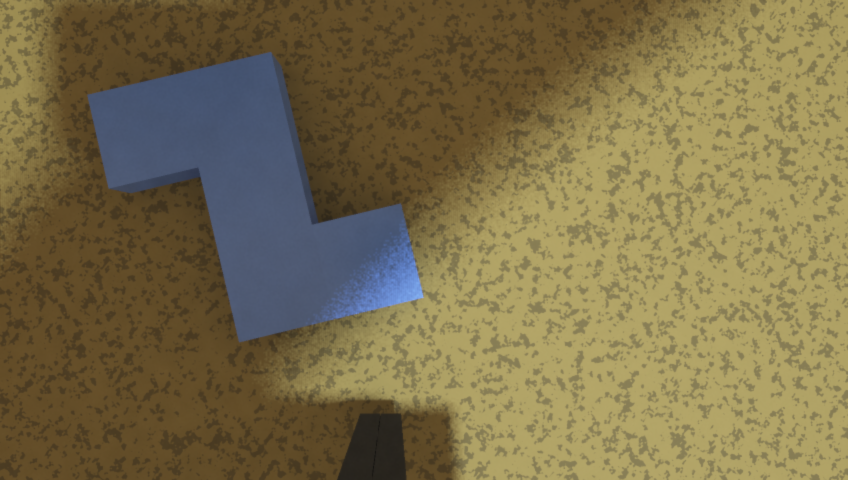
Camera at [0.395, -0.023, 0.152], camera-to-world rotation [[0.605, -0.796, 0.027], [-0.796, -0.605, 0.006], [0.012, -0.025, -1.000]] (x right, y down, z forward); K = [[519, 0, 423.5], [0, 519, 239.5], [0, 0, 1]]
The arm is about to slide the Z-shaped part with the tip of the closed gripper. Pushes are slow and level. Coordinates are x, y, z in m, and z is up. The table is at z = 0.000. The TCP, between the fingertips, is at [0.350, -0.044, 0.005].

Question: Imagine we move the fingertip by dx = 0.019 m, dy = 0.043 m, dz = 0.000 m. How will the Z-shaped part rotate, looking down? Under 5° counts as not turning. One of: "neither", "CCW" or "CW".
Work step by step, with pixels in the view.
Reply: The push goes from [381, 424] to [302, 277].
In the view, it goes mostly up.
The center of mass is at [261, 198].
The push's line passes through the center of mass.
Pushing up, through the center of mass, slides it with almost no turn.
Answer: neither
